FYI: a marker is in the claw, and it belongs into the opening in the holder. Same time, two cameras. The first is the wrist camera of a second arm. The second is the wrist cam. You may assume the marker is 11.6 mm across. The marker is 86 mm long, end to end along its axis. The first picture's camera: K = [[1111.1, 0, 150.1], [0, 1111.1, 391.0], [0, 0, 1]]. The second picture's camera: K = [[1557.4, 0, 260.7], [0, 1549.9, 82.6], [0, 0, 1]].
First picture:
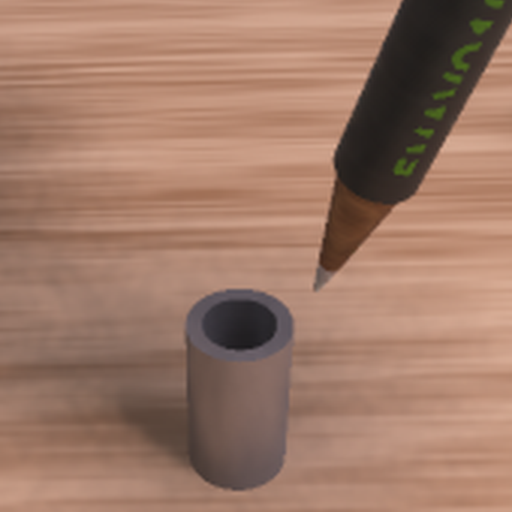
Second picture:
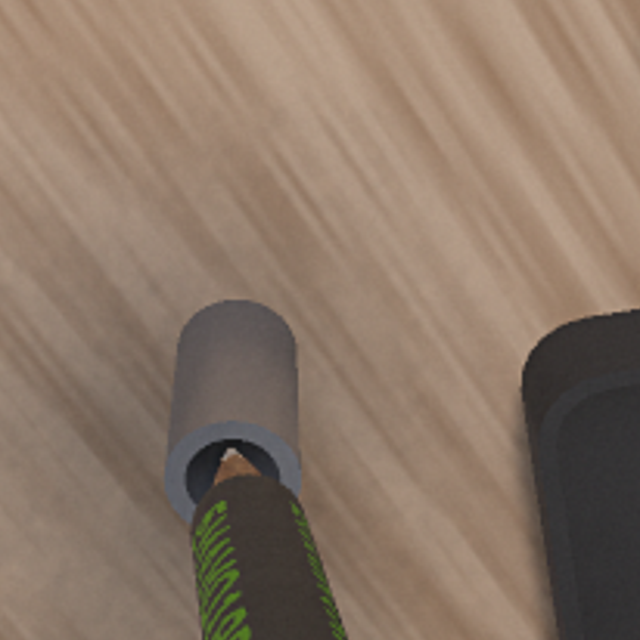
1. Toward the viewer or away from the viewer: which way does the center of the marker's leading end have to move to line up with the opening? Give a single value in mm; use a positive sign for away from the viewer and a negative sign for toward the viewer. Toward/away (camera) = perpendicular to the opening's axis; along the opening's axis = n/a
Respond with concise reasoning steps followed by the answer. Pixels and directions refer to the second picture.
The second picture: leading end at (231, 452), opening at (232, 479)
The first picture: leading end at (316, 289), opening at (239, 324)
Let g be the gap along the axis, d the offset away from the second picture's camera, and s the offset to the right in the second picture
s ≈ -0.3 mm
In the second picture it looks -3.1 mm out along the axis: 0.57 g + 0.82 d = -3.1
In the first picture it looks 11.3 mm across the axis (right is positive): -0.85 d - 0.53 s = 11.3
Solving: g = 13.4 mm, d = -13.1 mm
So: 13.1
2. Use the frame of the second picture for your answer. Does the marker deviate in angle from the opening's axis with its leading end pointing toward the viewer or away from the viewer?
away
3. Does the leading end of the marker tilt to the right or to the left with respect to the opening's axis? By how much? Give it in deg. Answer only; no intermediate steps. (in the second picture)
left, 4°
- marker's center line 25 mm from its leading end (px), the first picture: (372, 177)
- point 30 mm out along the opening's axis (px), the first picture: (242, 168)
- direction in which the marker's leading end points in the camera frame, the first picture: [-0.16, 0.49, 0.85]
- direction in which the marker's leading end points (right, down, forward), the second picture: [-0.08, -0.05, 0.99]
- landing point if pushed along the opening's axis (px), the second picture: (233, 391)
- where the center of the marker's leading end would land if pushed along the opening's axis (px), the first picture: (311, 353)
